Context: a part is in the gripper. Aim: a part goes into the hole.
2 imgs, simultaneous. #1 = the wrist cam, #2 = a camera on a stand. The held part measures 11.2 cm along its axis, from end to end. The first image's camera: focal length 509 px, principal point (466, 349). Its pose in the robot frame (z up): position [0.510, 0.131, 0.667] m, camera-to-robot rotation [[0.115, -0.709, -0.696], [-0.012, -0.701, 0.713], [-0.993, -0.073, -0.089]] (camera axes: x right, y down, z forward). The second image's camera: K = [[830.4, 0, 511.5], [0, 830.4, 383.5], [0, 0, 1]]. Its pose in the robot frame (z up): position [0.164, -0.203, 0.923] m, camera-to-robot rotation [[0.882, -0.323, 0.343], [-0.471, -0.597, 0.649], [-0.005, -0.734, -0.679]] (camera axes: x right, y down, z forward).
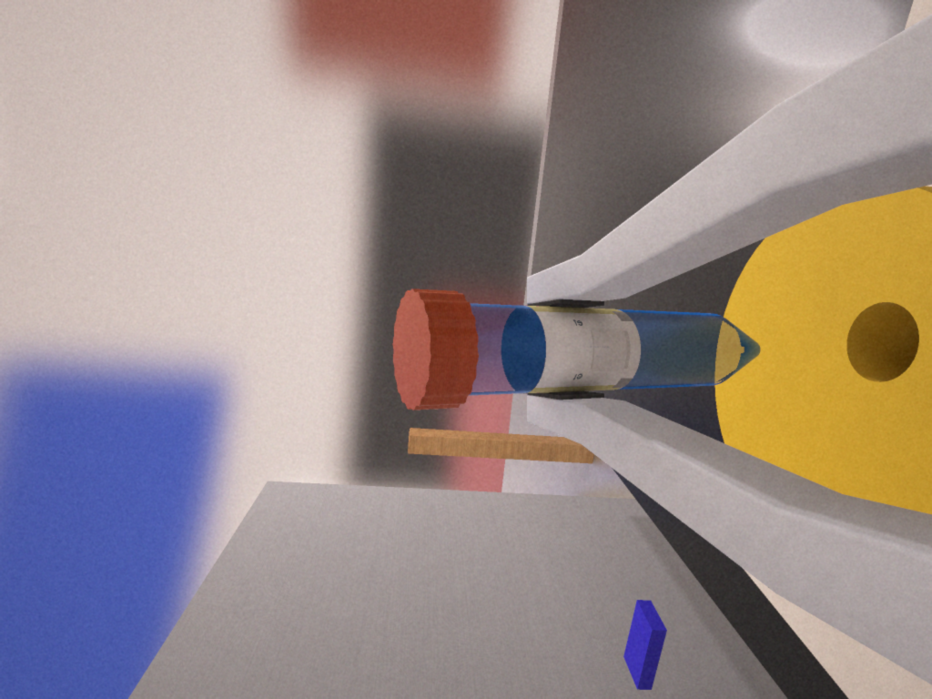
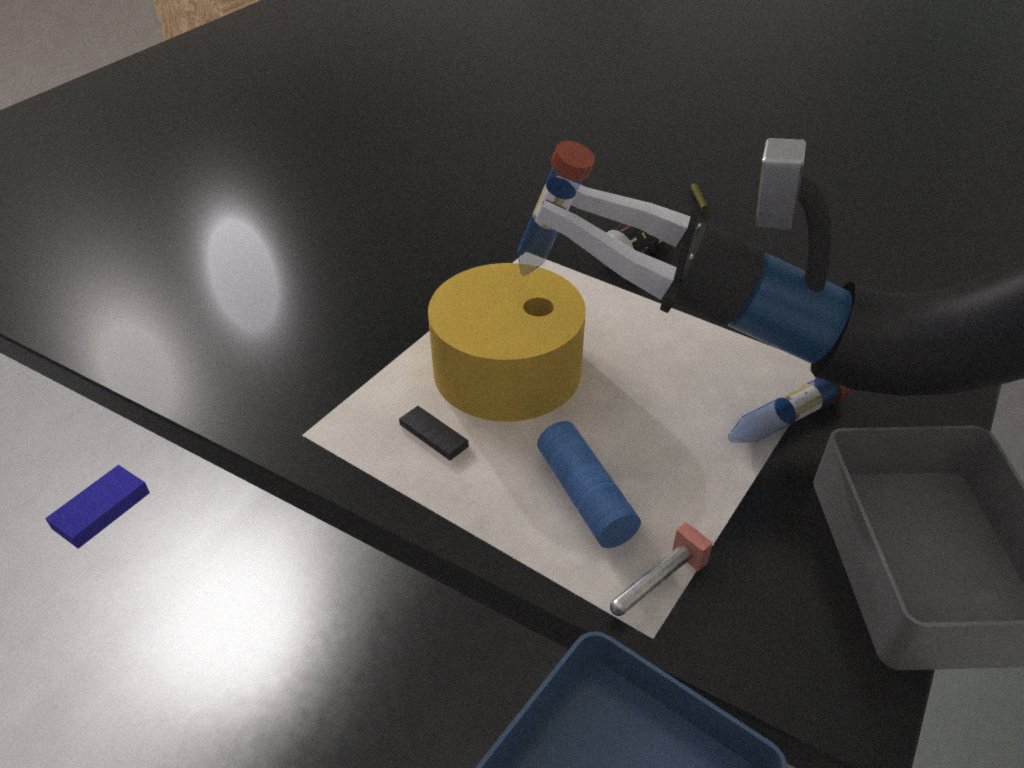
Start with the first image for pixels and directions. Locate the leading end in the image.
(752, 349)
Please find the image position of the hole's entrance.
(880, 342)
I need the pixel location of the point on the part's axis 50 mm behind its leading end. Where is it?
(627, 349)
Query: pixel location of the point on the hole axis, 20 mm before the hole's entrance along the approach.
(817, 337)
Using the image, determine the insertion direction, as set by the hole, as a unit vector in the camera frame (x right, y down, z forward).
[0.99, 0.07, 0.09]
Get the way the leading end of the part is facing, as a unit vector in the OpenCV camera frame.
[0.91, 0.00, 0.41]
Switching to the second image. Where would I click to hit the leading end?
(523, 273)
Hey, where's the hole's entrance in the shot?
(538, 306)
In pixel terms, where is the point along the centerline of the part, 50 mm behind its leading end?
(545, 224)
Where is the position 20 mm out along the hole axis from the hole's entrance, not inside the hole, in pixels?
(538, 285)
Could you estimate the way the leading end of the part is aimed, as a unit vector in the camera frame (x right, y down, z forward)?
[-0.29, 0.58, 0.76]
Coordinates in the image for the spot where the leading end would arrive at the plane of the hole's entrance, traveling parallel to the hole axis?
(523, 307)
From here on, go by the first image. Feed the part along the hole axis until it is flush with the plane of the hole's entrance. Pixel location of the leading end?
(848, 356)
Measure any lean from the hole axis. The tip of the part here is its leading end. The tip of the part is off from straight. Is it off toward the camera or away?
away
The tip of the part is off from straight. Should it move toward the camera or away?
toward
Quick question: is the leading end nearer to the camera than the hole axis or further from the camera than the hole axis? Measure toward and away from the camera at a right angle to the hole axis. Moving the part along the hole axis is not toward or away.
Further
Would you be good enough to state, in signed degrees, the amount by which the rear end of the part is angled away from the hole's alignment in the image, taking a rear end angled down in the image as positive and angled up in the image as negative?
+2.7°
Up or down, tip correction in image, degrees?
Down 2.7°
